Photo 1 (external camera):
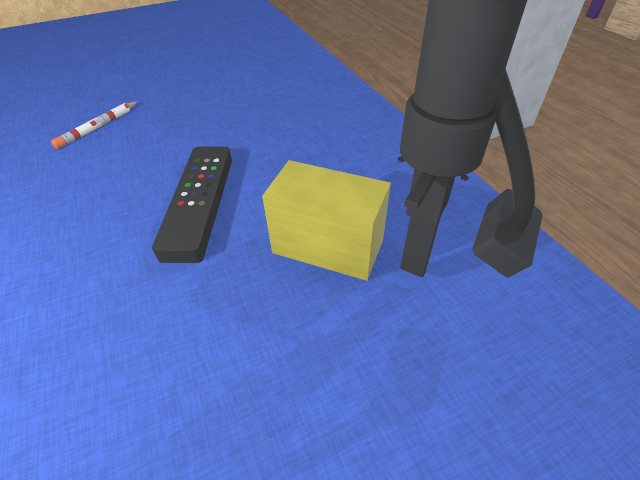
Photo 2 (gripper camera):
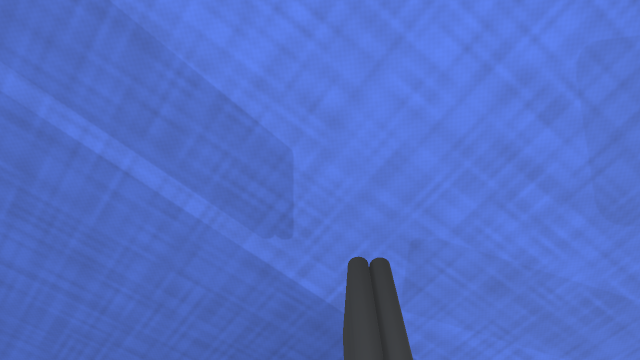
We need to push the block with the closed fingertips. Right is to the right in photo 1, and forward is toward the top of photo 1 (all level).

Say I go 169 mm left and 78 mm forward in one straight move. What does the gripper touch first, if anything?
The block
